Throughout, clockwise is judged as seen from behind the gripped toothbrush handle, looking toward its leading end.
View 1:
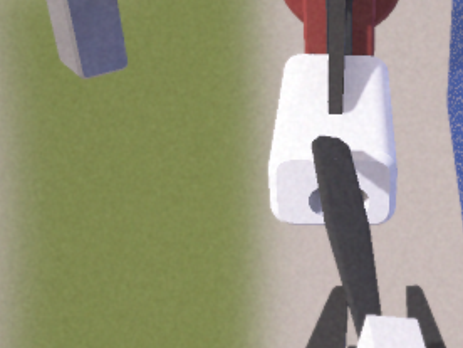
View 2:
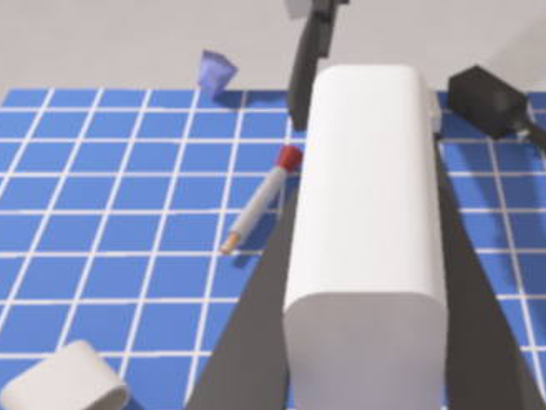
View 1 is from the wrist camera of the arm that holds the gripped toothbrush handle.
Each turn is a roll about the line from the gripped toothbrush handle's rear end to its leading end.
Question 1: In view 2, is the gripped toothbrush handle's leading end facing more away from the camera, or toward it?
Toward
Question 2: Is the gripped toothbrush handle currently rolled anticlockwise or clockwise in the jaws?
Clockwise
